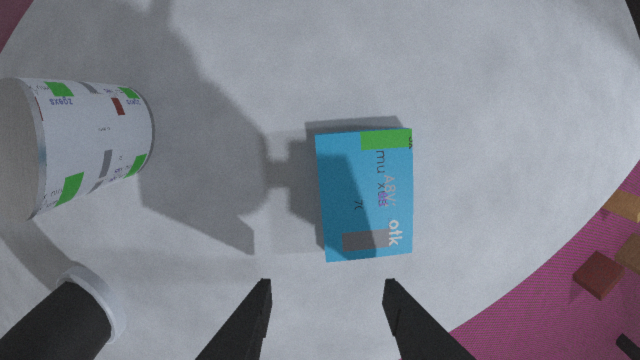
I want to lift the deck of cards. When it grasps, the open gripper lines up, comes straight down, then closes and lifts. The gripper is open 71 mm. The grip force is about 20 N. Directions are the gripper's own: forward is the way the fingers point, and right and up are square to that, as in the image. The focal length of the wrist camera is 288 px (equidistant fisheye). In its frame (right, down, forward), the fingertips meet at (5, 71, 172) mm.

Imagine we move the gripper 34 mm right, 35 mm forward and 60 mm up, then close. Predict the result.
A finger hits the deck of cards on the way in.

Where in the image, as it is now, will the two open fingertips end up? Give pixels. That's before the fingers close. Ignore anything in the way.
(325, 186) and (426, 187)

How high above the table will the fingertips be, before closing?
7 mm

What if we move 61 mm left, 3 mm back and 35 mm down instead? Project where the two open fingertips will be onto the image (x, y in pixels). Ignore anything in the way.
(192, 326) and (289, 335)

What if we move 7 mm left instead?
(261, 291) and (372, 292)

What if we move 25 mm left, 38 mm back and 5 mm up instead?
(215, 320) and (351, 326)

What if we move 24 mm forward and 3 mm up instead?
(275, 268) and (376, 269)

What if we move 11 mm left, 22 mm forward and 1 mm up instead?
(259, 272) and (361, 273)
